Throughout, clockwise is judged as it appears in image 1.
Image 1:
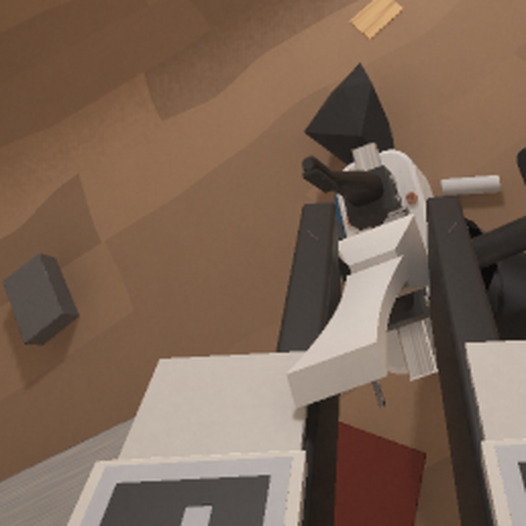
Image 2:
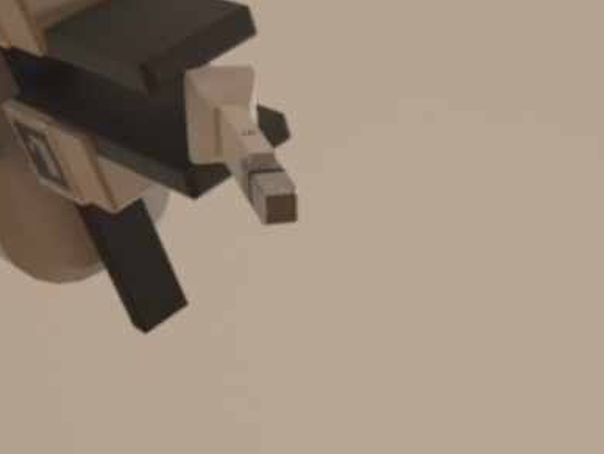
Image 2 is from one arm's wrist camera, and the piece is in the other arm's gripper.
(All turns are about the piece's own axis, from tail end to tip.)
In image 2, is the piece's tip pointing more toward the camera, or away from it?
toward
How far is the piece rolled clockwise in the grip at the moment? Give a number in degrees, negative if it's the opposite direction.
-17
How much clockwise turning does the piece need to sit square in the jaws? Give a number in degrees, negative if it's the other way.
17
